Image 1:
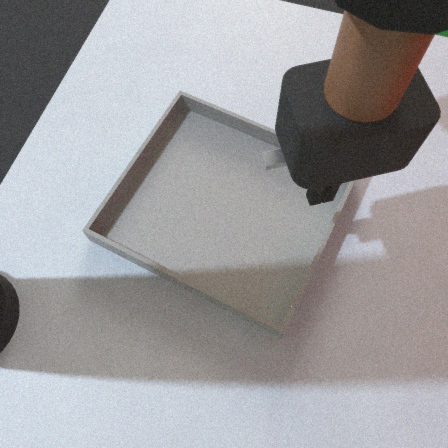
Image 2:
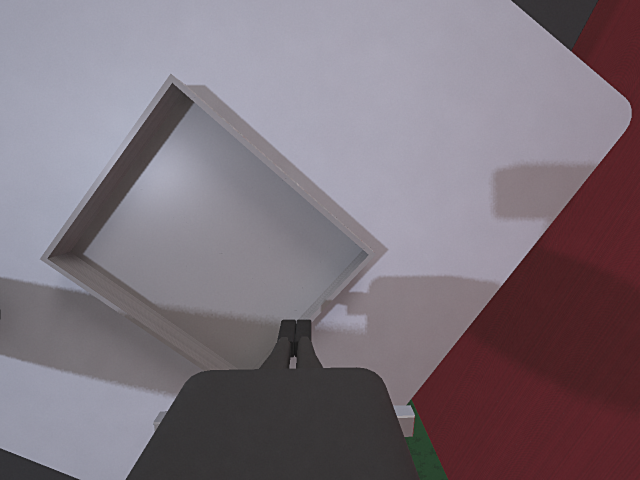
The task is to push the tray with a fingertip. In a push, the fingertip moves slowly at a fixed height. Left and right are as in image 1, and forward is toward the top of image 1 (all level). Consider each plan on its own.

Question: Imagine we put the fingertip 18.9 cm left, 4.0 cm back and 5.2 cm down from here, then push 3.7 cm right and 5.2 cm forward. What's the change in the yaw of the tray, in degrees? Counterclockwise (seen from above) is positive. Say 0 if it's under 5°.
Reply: -14

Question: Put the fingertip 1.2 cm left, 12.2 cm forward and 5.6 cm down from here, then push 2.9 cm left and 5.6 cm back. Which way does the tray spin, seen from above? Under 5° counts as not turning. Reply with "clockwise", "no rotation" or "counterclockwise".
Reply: no rotation

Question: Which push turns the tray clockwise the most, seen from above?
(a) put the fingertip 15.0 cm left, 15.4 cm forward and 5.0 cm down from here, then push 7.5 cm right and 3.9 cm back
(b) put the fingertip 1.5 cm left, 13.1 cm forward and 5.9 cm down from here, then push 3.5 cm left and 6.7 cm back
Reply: (a)
